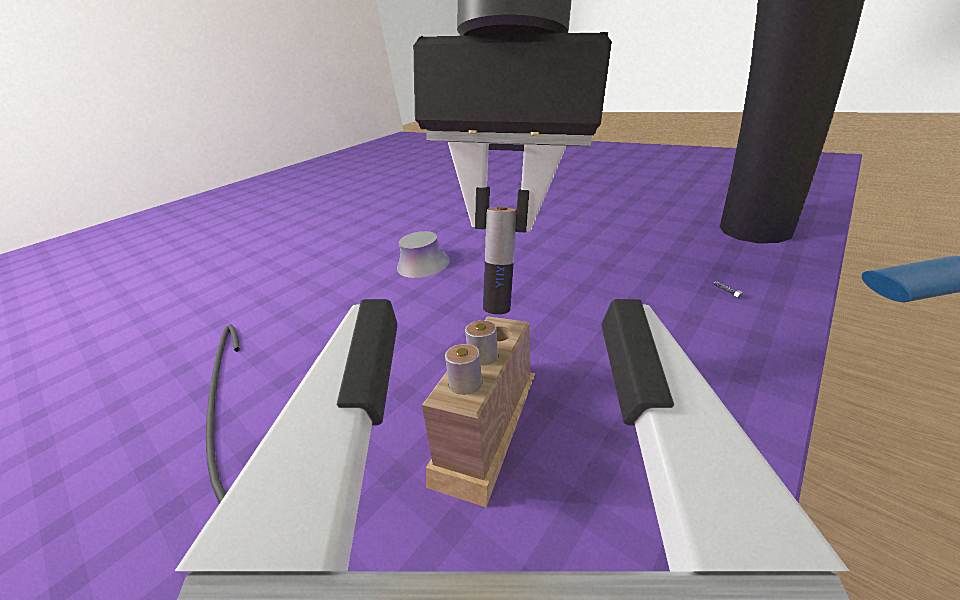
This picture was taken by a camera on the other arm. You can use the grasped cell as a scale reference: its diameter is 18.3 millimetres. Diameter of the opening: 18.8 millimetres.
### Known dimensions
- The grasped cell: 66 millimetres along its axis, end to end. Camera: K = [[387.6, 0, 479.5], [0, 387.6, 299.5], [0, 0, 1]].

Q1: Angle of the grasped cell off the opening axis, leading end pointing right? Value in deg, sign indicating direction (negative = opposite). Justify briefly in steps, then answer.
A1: Leading end at [496, 309]
50 mm back along its center line: [500, 234]
If it were straight, that would be at [492, 236]
The difference has a component of 8.6 px right
At about 1.65 px/mm, that's 8.6 / 1.65 = 5.2 mm
Its tail end leans asin(5.2 / 50) = 6° that way, so its leading end points left
So: -6
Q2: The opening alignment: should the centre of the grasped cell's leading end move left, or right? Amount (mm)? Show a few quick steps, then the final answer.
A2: Leading end at [496, 309], opening at [497, 333]
Gap along the axis ≈ 14.6 mm
Pushed straight in, it lands at [497, 328]
Its miss has a component of 0.4 px right
Scale that way ≈ 1.5 px/mm
Offset = 0.4 / 1.5 = 0.3 mm
So: Left, 0.3 mm
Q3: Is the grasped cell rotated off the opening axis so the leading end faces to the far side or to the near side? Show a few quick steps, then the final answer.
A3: If it were straight, the grasped cell would be seen about 61° from end-on
It's seen about 68° from end-on
Its tail end leans 68 - 61 = 7° to the far side, so its leading end points to the near side
So: Near side
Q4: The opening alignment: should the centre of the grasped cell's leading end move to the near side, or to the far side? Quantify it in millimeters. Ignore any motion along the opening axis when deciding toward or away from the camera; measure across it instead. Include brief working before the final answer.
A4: Leading end at [496, 309], opening at [497, 333]
Gap along the axis ≈ 14.6 mm
Pushed straight in, it lands at [497, 328]
Its miss has a component of 5.5 px to the far side
Scale that way ≈ 0.79 px/mm
Offset = 5.5 / 0.79 = 7.0 mm
So: Near side, 7.0 mm
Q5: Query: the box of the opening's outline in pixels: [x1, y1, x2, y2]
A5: [483, 326, 511, 341]
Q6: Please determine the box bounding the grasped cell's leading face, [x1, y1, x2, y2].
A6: [482, 304, 510, 314]
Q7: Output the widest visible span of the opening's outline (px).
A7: 28 px
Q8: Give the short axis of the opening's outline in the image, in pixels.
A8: 15 px
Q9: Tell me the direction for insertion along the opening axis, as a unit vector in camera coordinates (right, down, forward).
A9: [0.07, 0.89, 0.46]
